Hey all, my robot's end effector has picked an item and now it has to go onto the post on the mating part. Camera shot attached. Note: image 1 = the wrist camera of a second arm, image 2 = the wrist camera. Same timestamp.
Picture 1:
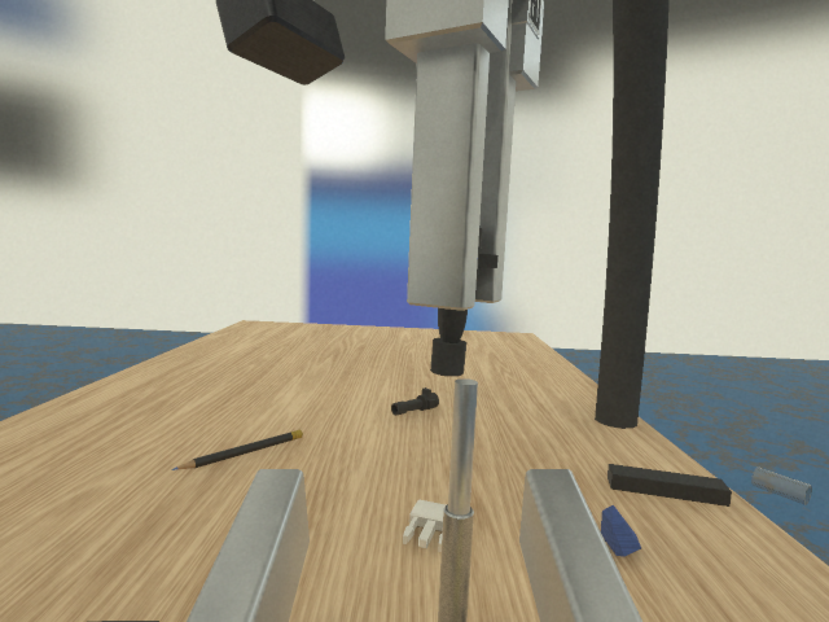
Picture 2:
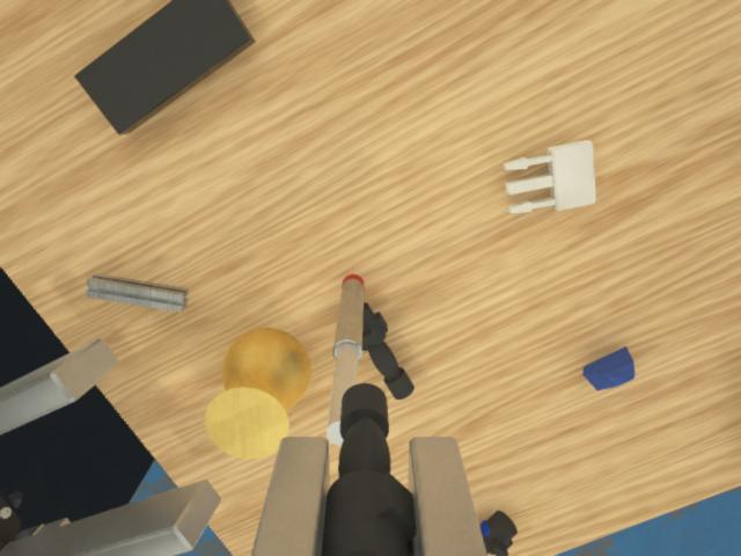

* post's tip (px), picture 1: [466, 381]
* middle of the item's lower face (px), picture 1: [446, 372]
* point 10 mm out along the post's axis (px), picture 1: [467, 355]
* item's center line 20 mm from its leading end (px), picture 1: [451, 322]
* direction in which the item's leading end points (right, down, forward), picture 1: [-0.08, 0.99, 0.14]
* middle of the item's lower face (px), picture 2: [364, 401]
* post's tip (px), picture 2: [340, 433]
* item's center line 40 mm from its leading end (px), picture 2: [364, 511]
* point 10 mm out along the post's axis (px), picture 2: [338, 455]
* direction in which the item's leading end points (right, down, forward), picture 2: [-0.01, -0.36, 0.93]
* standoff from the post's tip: 0.4 mm
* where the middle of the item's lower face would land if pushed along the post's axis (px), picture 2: [364, 401]
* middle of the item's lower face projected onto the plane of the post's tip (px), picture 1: [446, 373]
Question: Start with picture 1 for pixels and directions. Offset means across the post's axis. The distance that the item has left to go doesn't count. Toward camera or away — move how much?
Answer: 11.0 mm toward the camera.
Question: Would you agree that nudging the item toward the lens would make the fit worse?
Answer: No
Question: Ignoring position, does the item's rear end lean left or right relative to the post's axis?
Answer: right
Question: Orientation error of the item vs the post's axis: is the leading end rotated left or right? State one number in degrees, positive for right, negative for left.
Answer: -2
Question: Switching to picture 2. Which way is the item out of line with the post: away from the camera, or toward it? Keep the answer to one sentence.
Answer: It is out of line toward the camera.
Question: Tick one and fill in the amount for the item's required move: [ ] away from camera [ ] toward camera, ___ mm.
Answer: Away from camera, 11.6 mm
